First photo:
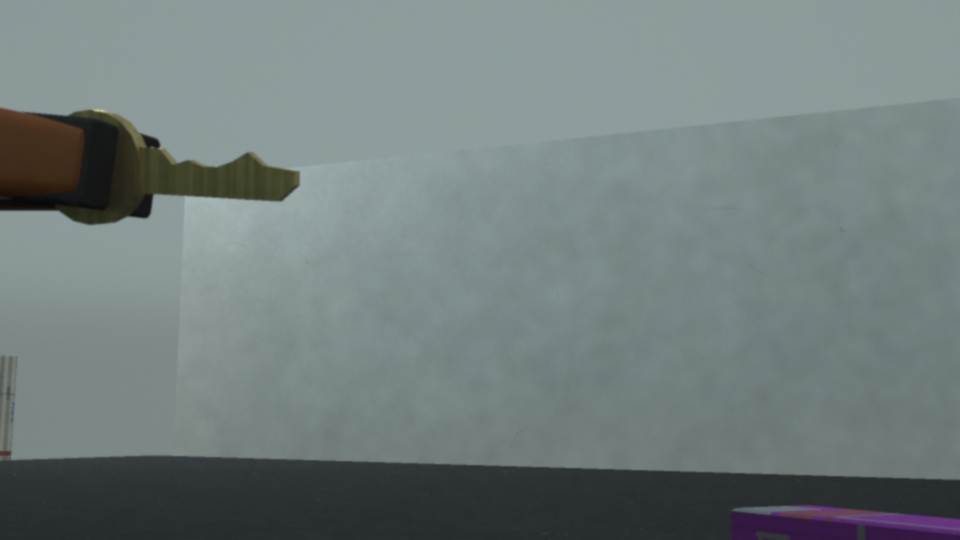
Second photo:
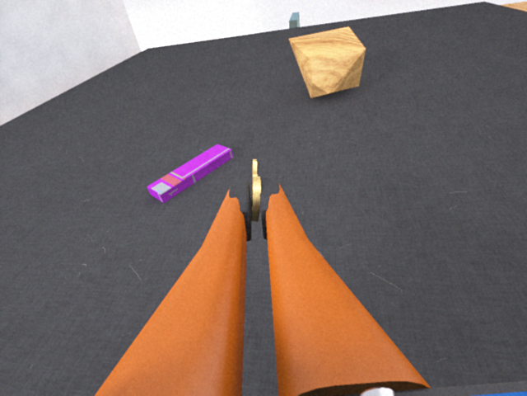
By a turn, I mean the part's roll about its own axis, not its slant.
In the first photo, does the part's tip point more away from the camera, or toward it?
Toward

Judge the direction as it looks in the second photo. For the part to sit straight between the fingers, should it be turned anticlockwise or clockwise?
Anticlockwise
